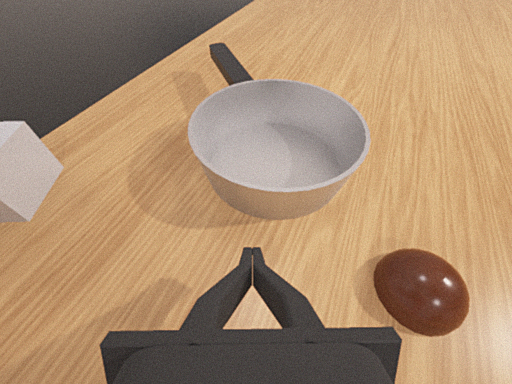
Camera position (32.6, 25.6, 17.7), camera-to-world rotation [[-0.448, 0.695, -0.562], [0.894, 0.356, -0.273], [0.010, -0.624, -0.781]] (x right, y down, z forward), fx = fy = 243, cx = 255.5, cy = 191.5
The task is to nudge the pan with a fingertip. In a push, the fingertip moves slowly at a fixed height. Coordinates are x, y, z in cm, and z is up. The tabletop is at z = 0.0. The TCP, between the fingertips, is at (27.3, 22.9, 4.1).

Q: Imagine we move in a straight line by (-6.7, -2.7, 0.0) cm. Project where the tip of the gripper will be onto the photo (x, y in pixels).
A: (261, 169)

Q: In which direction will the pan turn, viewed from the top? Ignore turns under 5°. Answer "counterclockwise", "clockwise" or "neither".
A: neither
